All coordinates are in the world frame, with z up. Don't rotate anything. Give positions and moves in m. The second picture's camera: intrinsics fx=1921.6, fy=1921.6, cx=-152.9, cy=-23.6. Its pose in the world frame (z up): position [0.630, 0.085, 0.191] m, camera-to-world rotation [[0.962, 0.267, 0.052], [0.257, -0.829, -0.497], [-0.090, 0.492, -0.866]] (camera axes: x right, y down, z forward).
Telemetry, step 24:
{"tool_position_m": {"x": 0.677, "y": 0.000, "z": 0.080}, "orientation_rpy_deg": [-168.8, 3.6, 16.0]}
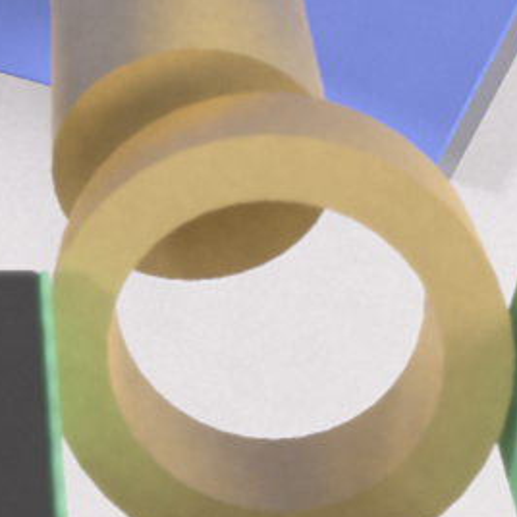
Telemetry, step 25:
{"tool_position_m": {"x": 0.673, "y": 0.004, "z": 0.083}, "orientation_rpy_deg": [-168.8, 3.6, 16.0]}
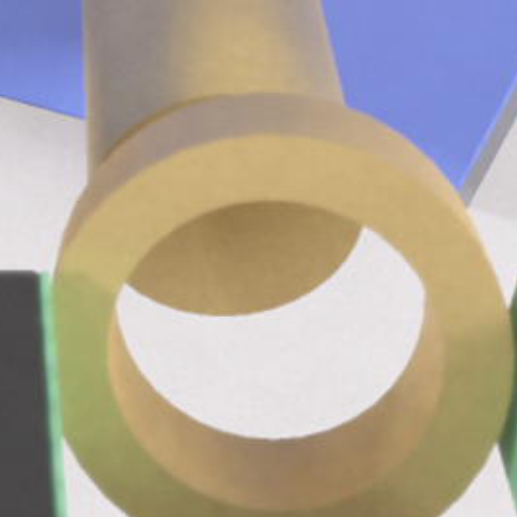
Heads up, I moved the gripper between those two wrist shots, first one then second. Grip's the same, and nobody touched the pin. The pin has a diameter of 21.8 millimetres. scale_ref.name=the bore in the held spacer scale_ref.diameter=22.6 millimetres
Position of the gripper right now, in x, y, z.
{"x": 0.673, "y": 0.004, "z": 0.083}

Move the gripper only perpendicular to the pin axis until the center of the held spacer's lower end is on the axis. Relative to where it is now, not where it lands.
{"x": -0.002, "y": 0.000, "z": 0.000}
